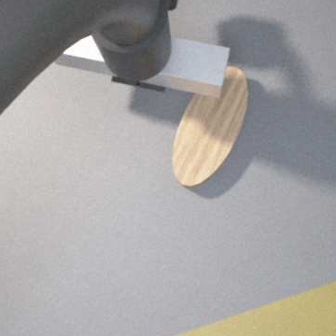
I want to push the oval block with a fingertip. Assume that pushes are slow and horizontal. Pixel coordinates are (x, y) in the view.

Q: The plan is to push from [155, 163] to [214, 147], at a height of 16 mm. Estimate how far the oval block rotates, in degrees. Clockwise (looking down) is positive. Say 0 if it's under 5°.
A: -28
